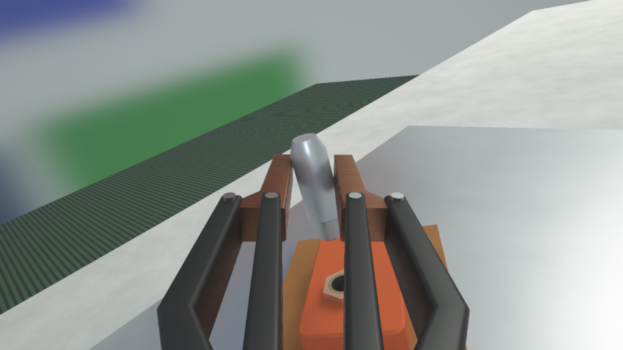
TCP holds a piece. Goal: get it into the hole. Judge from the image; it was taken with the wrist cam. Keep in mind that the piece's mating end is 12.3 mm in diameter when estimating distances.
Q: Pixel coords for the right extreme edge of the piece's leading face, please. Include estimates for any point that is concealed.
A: (339, 234)

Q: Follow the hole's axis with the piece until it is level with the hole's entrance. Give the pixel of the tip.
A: (340, 271)

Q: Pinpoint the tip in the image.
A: (331, 236)

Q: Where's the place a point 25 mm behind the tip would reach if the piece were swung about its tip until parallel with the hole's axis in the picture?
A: (319, 194)

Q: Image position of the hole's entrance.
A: (343, 283)

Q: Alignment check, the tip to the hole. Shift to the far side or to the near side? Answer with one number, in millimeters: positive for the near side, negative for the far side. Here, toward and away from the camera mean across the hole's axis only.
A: 9.7

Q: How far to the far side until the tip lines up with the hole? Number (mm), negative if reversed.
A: -9.7

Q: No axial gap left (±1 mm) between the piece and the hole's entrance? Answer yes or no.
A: no

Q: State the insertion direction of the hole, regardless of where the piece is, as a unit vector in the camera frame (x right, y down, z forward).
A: [0.24, 0.89, 0.38]

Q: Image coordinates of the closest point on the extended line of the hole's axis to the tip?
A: (333, 246)

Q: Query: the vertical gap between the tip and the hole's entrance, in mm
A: 22.8

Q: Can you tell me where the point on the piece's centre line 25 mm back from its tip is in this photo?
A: (319, 194)

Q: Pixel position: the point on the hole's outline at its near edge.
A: (345, 291)
